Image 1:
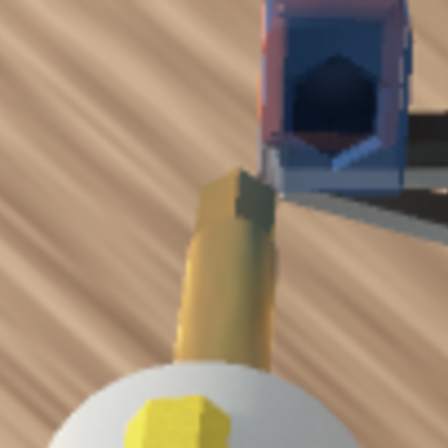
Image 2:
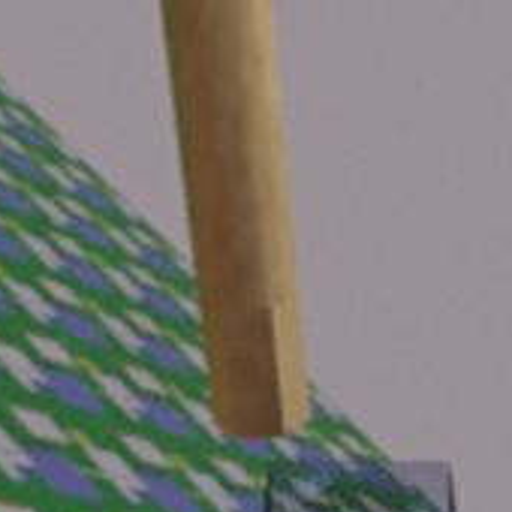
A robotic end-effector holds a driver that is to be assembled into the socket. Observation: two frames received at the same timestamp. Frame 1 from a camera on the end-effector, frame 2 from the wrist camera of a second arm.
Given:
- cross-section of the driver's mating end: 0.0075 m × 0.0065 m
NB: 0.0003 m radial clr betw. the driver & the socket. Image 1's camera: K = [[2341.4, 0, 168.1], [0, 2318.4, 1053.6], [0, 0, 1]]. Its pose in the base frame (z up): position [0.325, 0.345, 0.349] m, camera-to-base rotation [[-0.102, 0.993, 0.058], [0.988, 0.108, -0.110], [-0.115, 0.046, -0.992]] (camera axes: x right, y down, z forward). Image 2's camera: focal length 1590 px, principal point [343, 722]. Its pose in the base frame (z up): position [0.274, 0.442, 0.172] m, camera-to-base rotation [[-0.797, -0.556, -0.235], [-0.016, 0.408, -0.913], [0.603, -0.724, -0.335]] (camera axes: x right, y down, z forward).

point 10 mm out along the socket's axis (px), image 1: [338, 153]
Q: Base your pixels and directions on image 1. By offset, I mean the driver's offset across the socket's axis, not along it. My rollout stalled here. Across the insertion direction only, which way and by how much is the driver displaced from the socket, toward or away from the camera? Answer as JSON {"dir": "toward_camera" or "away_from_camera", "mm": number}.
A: {"dir": "away_from_camera", "mm": 6.9}
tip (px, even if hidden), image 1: [238, 207]
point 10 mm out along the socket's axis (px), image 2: [360, 358]
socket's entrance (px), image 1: [335, 113]
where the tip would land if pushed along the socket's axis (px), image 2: [263, 450]
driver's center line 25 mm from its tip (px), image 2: [224, 79]
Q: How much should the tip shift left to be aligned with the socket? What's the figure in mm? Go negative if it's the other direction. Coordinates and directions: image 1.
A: -8.5
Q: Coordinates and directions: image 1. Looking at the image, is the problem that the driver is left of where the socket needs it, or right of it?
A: It's left of it.
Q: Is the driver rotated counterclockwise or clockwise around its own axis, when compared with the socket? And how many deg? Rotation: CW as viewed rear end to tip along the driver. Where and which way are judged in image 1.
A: 0.0 degrees
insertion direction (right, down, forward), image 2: [0.00, 0.85, 0.52]
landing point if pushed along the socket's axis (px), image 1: [238, 199]
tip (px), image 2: [263, 427]
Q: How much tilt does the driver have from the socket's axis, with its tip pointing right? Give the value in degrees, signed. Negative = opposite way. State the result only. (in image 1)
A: 2.6
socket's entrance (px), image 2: [359, 491]
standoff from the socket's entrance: 1.9 mm
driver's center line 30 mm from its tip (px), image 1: [220, 378]
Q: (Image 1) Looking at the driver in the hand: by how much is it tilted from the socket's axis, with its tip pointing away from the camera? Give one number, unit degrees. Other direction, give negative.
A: -4.7
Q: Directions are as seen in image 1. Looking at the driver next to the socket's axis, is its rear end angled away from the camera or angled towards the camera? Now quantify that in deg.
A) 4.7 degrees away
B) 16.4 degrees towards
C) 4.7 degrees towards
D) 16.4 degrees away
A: A
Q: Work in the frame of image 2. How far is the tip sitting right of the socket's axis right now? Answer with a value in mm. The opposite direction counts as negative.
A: -7.2
